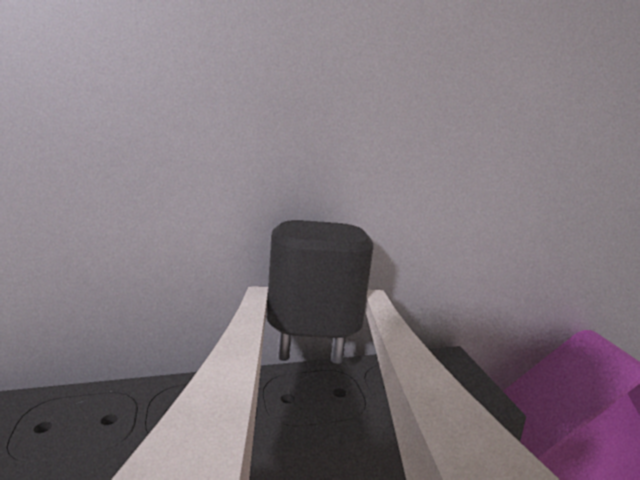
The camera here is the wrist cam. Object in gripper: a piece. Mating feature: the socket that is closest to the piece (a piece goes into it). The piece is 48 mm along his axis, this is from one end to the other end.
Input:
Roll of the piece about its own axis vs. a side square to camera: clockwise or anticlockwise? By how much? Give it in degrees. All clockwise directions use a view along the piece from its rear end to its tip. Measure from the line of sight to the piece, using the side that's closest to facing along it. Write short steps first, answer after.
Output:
Across its tip, its midline runs from [277, 358] to [342, 361]
Square to the camera, that would run from [277, 356] to [342, 363]
So it's rolled about 5° anticlockwise
Answer: anticlockwise, 5°
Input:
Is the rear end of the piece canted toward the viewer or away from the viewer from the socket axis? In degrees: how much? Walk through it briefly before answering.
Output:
Tip at [310, 359]
30 mm back along its center line: [317, 282]
If it were straight, that would be at [314, 283]
The difference has a component of 0.9 px away from the viewer
At about 1.27 px/mm, that's 0.9 / 1.27 = 0.7 mm
Its rear end leans asin(0.7 / 30) = 1° that way, so its tip points toward the viewer
Answer: away, 1°
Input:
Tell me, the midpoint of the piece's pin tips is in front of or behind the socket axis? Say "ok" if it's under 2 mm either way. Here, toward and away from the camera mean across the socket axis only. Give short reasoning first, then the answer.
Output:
Tip at [310, 359], socket at [314, 395]
Gap along the axis ≈ 11.8 mm
Pushed straight in, it lands at [308, 387]
Its miss has a component of 8.0 px away from the viewer
Scale that way ≈ 1.79 px/mm
Offset = 8.0 / 1.79 = 4.5 mm
Answer: behind
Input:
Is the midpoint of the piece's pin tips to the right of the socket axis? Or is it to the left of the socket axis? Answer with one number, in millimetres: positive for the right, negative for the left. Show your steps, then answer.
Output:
Tip at [310, 359], socket at [314, 395]
Gap along the axis ≈ 11.8 mm
Pushed straight in, it lands at [308, 387]
Its miss has a component of 5.7 px to the left
Scale that way ≈ 2.78 px/mm
Offset = 5.7 / 2.78 = 2.1 mm
Answer: -2.1
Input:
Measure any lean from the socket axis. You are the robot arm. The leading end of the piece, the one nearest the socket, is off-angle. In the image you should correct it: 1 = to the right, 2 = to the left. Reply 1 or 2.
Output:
1
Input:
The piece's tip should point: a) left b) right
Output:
b
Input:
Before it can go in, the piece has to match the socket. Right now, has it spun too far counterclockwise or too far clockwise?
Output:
clockwise
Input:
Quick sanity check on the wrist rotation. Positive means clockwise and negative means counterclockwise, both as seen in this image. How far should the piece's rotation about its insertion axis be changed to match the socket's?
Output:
-11°
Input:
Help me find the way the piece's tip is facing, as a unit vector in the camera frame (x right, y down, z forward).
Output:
[-0.09, 0.94, 0.32]
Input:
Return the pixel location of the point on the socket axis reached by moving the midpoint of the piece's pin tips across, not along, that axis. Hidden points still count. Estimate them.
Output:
[315, 367]
